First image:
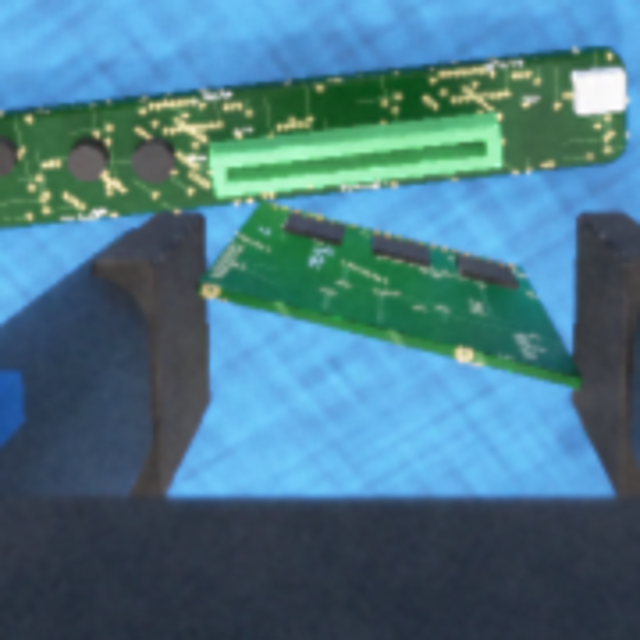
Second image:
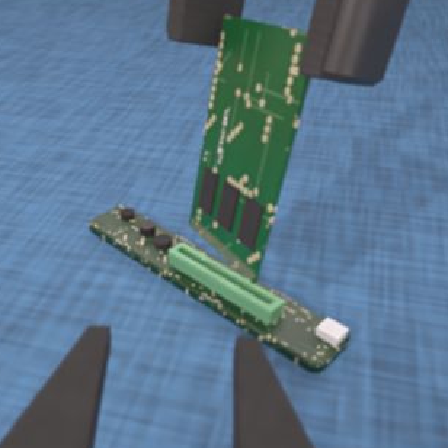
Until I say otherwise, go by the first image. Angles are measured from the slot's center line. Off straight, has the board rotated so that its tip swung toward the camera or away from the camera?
Away from the camera
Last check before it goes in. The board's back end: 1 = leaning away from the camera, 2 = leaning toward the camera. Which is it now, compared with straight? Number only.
2
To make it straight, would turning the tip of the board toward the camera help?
Yes
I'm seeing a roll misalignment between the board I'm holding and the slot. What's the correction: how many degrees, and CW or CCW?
20° CCW
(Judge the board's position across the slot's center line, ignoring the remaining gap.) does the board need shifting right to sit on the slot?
no
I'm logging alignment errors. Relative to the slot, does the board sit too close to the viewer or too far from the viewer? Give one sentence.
It sits too far from the viewer.
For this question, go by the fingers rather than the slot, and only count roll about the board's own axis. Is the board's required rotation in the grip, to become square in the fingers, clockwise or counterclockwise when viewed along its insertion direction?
Counterclockwise
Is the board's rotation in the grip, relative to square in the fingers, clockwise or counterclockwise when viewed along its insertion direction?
Clockwise
